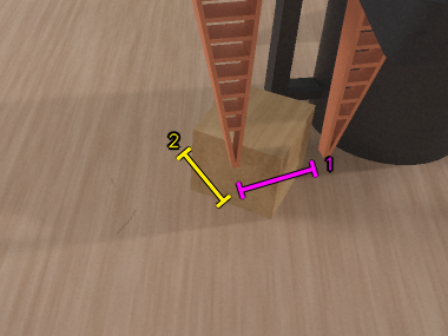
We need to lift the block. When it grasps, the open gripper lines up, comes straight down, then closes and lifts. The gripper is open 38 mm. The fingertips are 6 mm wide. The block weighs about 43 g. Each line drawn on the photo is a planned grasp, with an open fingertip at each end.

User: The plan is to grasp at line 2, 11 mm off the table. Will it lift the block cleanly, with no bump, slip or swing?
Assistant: No
